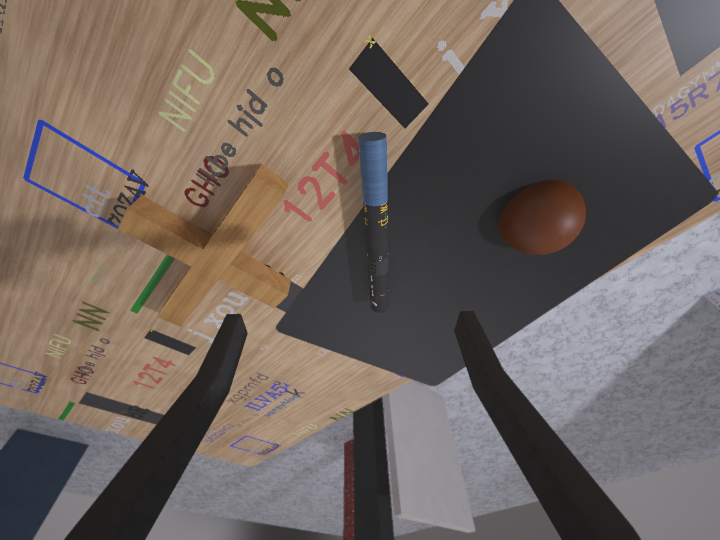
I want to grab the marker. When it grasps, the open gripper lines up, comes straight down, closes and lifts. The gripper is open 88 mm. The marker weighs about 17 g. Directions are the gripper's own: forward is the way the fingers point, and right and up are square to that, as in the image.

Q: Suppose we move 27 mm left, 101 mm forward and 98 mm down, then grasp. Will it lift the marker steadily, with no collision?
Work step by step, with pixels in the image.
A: Open fingertips: [268, 307] and [371, 306]
Their height above the table: 6 mm
Way in: a finger hits the marker at [378, 309].
Answer: No.
